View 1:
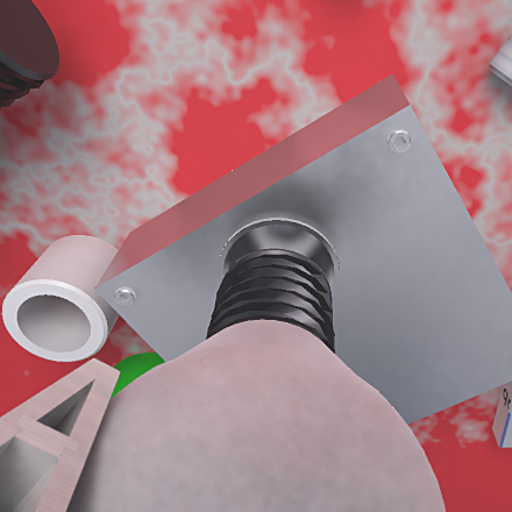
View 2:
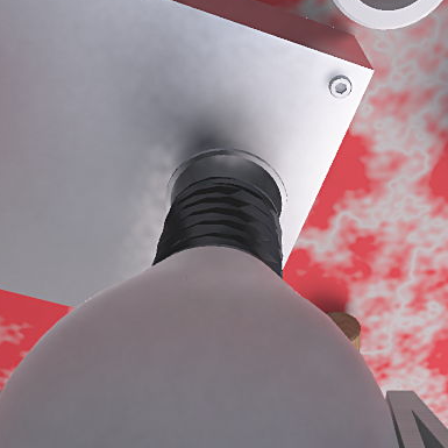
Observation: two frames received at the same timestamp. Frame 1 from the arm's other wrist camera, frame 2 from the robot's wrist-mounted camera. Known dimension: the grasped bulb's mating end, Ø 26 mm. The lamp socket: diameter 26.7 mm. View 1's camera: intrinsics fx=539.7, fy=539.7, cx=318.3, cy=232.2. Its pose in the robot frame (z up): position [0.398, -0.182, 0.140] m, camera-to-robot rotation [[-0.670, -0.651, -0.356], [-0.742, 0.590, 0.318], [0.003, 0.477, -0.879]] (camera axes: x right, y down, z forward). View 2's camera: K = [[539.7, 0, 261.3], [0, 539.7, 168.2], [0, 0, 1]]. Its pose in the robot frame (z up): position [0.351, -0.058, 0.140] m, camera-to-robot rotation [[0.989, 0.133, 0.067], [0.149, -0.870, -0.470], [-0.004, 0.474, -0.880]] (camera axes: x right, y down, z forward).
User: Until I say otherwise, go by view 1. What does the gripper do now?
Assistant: It's lined up and straight, so slide it straight in.
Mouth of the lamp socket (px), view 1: (279, 273)
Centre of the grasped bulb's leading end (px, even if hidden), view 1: (276, 294)
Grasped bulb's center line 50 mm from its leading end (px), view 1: (253, 493)
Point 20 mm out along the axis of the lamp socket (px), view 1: (273, 326)
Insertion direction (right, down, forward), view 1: [0.00, -0.48, 0.88]
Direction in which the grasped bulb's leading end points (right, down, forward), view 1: [0.00, -0.48, 0.88]
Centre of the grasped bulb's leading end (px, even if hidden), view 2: (224, 223)
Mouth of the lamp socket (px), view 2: (226, 204)
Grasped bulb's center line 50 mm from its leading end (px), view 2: (201, 420)
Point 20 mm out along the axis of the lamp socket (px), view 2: (220, 256)
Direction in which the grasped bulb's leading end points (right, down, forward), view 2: [0.00, -0.47, 0.88]
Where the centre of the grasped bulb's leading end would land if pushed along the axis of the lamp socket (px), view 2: (226, 203)
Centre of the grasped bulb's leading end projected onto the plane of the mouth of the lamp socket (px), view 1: (278, 274)
